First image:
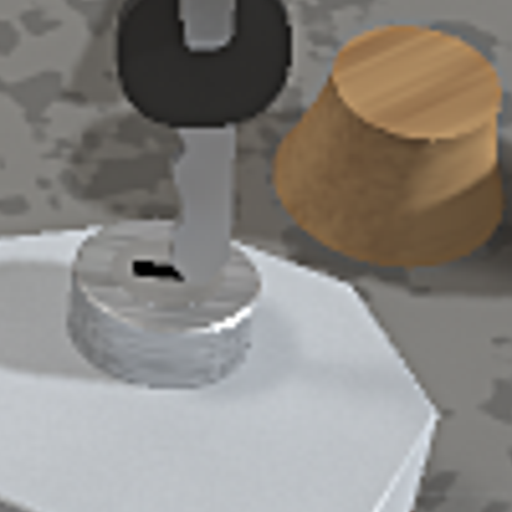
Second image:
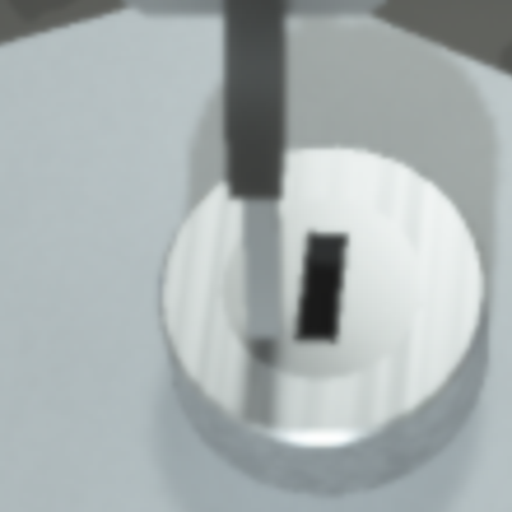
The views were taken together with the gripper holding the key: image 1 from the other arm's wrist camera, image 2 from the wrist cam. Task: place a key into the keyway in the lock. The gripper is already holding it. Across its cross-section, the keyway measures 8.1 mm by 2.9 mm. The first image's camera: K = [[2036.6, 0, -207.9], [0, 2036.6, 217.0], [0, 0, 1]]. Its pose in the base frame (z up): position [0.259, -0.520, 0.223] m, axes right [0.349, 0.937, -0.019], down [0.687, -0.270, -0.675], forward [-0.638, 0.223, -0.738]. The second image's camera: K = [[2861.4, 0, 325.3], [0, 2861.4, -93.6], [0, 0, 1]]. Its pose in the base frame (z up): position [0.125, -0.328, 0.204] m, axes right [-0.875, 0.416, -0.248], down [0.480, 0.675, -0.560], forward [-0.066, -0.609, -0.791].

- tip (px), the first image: [196, 277]
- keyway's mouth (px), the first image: [167, 272]
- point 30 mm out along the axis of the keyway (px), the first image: [202, 56]
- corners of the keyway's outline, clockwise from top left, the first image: [133, 260], [202, 269], [201, 283], [132, 274]
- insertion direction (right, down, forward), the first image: [-0.02, 0.80, 0.59]
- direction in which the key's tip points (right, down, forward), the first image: [0.09, 0.84, 0.54]
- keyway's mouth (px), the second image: [321, 286]
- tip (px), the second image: [265, 313]
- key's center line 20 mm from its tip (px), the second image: [259, 133]
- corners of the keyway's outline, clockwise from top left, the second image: [306, 231], [349, 234], [337, 344], [293, 341]
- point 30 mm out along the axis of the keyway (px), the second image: [292, 53]
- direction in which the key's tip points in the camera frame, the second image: [0.00, 0.65, 0.76]
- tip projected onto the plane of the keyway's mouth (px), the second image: [267, 327]
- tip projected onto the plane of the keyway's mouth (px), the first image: [194, 292]
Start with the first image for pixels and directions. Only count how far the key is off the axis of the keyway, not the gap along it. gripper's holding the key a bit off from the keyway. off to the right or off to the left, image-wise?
to the right
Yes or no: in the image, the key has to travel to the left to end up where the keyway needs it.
Yes
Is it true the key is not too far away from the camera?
Yes
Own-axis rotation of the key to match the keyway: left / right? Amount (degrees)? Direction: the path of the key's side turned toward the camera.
5.9 degrees left
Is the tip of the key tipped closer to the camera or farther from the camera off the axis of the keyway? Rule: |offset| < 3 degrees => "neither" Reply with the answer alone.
neither
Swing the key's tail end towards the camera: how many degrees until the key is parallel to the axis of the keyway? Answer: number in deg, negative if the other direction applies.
2.1
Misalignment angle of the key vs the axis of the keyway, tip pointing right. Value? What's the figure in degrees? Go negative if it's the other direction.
6.7
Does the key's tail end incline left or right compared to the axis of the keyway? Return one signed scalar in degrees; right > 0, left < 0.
-6.7
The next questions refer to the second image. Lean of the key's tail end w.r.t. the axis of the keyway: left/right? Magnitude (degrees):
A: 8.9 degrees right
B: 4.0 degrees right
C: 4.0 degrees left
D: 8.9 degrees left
B
